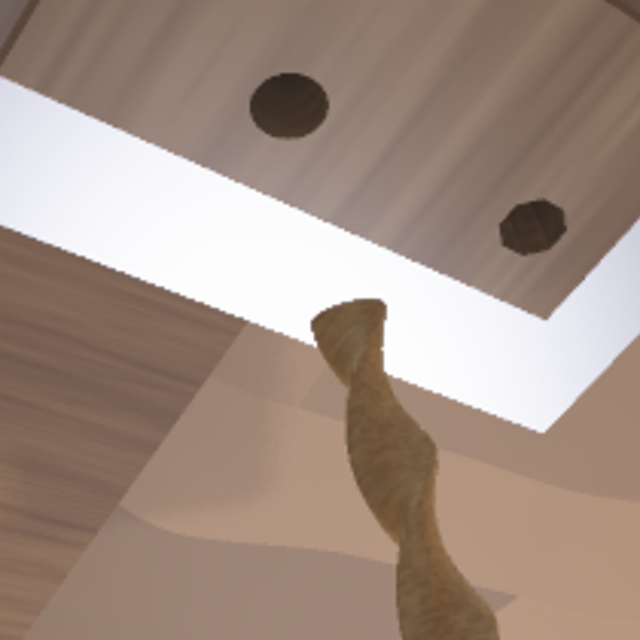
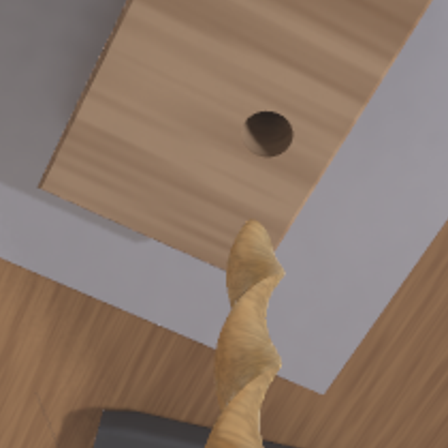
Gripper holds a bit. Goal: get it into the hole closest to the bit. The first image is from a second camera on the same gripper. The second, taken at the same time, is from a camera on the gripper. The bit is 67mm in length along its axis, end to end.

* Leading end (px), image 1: (347, 313)
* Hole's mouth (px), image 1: (289, 106)
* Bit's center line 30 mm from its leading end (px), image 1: (443, 611)
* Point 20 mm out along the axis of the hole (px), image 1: (320, 245)
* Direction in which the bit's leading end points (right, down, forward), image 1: [-0.32, -0.72, 0.61]
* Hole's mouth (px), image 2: (267, 134)
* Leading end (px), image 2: (258, 242)
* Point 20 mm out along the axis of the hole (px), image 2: (261, 210)
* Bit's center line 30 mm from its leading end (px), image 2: (243, 417)
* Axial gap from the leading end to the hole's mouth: 28.5 mm
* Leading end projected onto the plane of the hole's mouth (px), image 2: (267, 128)
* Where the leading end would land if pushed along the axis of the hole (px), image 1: (299, 107)

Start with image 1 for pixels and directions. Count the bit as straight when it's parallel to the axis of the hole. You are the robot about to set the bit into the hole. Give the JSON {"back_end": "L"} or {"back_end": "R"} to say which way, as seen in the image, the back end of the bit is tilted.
{"back_end": "R"}

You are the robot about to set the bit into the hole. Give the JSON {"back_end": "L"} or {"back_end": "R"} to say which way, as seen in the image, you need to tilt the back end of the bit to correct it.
{"back_end": "L"}

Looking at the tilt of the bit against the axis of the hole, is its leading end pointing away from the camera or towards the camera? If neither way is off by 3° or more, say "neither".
neither

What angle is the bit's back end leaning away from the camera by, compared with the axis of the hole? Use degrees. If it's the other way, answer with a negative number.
1

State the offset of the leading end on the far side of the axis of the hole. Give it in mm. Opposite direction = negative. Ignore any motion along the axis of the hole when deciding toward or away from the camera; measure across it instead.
0.3
